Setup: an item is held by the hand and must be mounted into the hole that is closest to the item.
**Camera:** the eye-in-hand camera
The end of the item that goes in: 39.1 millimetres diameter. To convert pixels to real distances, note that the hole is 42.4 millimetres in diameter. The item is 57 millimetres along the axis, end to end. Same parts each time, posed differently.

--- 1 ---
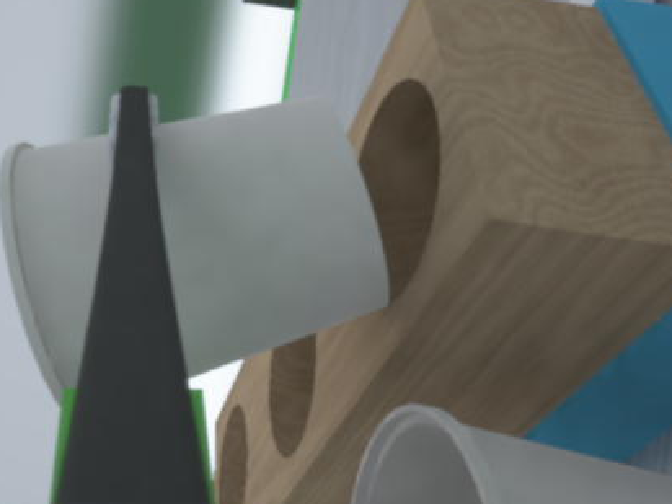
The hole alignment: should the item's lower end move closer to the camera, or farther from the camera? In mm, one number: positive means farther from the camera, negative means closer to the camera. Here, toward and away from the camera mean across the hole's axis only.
5.0
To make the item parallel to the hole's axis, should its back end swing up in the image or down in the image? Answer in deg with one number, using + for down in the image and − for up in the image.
-24
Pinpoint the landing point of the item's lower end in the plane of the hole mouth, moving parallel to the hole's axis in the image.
[397, 206]

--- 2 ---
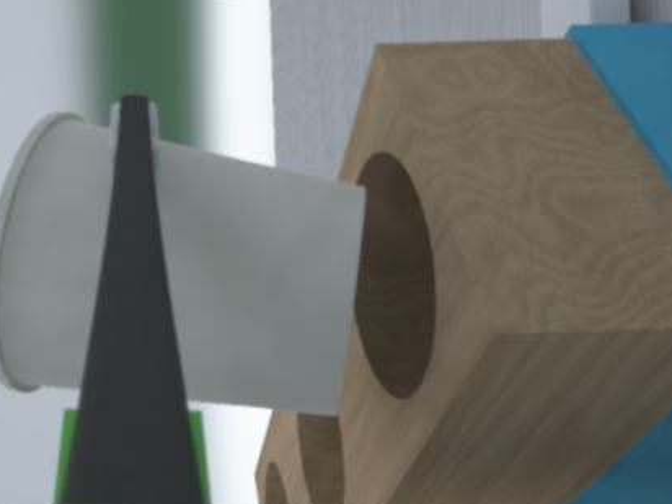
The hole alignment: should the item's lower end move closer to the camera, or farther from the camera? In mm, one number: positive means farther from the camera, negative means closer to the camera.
0.5
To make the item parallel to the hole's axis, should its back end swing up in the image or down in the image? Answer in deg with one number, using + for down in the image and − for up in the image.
12
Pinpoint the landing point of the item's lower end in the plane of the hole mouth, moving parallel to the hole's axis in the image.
[388, 298]

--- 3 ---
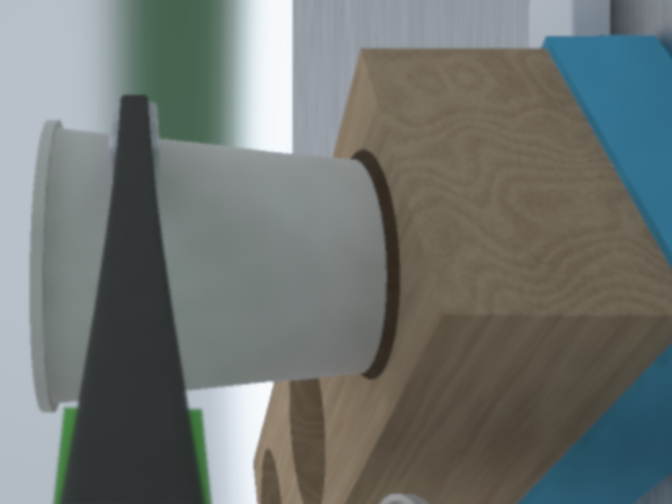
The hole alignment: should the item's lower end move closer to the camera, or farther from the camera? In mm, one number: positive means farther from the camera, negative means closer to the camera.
0.6
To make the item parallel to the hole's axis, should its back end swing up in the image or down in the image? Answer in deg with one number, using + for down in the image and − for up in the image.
0
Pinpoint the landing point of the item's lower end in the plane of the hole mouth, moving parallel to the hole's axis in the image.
[363, 264]
